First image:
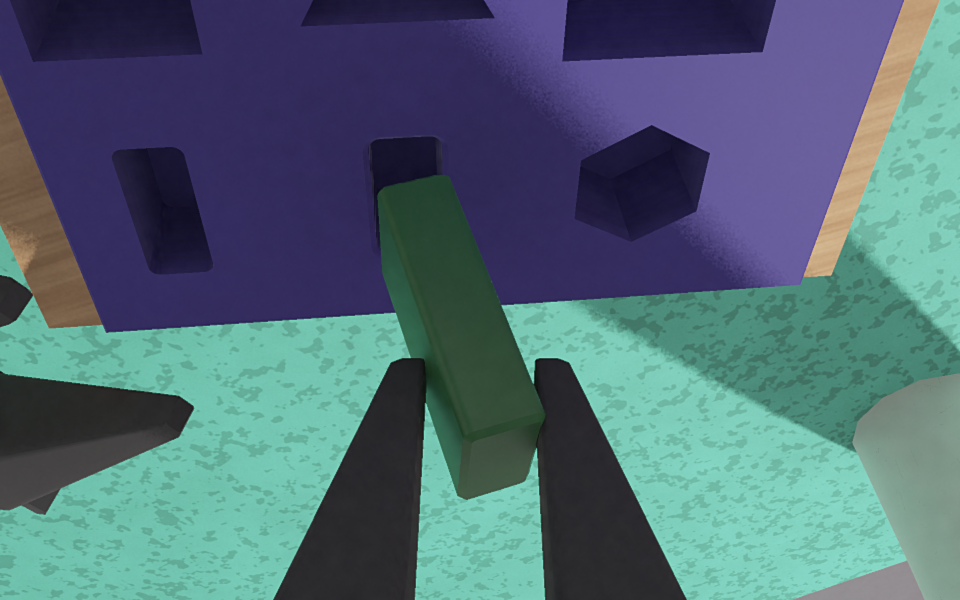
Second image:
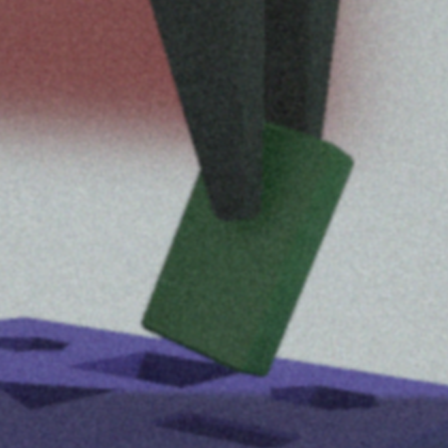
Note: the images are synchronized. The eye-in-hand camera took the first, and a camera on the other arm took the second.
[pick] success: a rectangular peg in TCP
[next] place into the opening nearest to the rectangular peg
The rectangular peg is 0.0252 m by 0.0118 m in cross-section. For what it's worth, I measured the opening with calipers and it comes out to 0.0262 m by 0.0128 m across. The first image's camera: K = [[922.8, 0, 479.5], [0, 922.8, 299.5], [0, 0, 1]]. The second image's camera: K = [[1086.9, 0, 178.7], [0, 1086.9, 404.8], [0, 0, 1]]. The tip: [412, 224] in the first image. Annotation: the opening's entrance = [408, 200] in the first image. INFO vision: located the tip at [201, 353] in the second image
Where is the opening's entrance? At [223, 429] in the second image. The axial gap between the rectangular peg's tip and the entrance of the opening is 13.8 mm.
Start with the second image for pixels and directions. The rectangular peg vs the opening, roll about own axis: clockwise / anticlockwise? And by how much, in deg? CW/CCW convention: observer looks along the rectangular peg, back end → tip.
Anticlockwise, 0.4°
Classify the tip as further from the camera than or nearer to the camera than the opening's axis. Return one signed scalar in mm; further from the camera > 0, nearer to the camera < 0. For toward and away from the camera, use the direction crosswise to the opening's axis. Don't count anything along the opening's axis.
3
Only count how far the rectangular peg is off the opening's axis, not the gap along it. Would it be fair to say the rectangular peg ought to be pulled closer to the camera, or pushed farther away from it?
pulled
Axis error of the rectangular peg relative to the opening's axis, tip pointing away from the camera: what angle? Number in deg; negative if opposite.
-4.4
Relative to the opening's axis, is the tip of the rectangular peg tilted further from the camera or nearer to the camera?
Nearer
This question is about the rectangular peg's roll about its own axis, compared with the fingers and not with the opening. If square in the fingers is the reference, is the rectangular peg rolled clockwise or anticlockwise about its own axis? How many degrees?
Clockwise, 3.4°
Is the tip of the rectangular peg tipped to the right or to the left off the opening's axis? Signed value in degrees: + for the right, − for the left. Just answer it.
-18.1
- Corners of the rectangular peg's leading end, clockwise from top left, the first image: [381, 187], [442, 173], [439, 256], [386, 269]
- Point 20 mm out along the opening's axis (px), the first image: [414, 276]
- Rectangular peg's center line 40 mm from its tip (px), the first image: [491, 438]
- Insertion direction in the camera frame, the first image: [-0.11, -0.71, 0.70]
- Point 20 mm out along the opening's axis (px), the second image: [230, 325]
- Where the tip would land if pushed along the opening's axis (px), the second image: [197, 423]
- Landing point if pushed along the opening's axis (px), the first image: [408, 173]
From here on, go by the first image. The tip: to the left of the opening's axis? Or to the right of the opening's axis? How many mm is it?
0 mm
